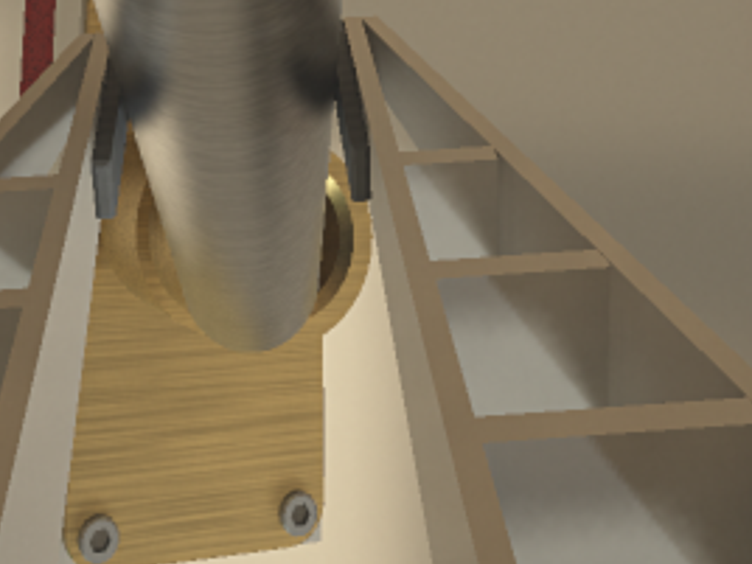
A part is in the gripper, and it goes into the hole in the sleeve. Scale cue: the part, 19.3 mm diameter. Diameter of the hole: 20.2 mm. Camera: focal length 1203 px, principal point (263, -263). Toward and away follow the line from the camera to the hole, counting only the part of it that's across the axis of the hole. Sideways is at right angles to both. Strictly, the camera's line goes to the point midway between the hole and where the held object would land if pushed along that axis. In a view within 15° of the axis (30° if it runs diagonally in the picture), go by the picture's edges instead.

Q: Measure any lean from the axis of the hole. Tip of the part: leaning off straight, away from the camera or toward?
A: Away
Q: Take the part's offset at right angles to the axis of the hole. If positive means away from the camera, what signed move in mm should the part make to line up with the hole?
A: +5 mm
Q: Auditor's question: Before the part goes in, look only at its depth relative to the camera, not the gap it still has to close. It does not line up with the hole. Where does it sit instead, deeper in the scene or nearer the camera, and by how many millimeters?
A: Nearer the camera, 5 mm
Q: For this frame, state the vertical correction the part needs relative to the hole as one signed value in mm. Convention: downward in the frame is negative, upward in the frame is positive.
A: +6 mm
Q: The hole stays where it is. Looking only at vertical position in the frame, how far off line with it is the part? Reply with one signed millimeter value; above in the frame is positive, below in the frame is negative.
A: -6 mm
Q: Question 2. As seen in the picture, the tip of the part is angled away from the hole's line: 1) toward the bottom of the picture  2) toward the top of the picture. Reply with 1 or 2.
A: 1
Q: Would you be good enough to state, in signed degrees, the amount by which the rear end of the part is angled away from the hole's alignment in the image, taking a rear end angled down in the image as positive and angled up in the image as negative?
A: -12°
